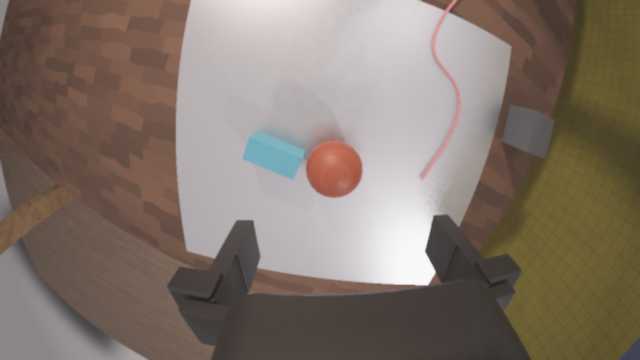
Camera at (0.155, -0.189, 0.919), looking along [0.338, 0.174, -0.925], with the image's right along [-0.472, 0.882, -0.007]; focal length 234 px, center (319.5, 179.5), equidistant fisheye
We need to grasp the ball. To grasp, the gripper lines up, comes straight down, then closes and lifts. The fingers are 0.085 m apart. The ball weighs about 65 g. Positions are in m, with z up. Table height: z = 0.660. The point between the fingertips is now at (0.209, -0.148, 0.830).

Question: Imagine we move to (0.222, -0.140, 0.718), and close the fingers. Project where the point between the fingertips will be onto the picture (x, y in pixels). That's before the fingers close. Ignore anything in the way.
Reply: (334, 179)

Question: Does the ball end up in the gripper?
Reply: No.

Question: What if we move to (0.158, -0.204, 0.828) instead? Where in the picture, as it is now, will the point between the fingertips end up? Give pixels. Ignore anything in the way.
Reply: (284, 77)

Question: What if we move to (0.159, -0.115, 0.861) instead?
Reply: (497, 217)
